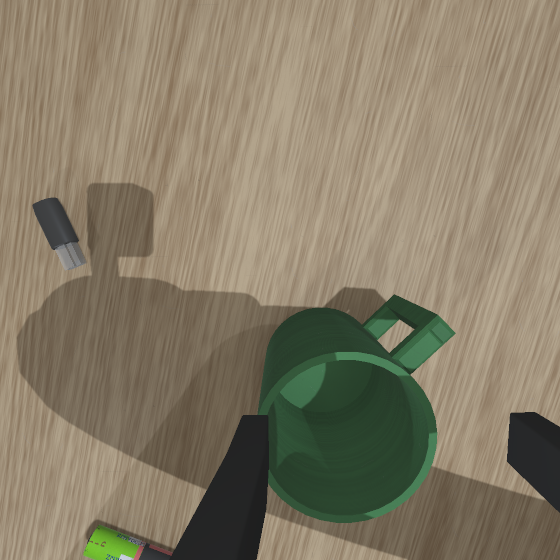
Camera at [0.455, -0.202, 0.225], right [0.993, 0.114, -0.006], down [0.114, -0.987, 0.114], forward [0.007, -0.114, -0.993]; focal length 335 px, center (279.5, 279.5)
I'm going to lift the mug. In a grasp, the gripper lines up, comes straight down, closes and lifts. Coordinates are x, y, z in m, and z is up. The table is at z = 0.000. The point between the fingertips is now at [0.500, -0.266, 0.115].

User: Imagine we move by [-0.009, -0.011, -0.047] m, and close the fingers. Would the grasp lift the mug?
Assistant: Yes

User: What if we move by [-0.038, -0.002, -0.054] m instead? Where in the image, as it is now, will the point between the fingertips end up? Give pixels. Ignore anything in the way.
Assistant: [280, 373]

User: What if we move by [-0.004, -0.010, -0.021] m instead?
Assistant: [359, 430]

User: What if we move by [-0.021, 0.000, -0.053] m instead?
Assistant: [314, 373]
